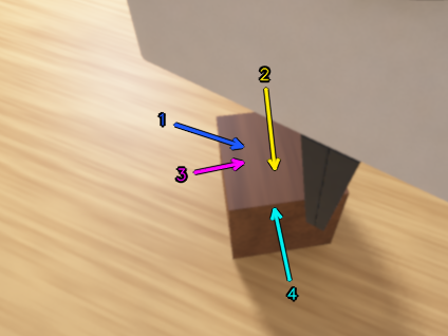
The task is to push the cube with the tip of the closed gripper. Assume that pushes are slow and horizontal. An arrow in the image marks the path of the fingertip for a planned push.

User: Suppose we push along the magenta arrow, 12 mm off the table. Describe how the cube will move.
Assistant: It slides, and turns clockwise by about 25° (seen from above).
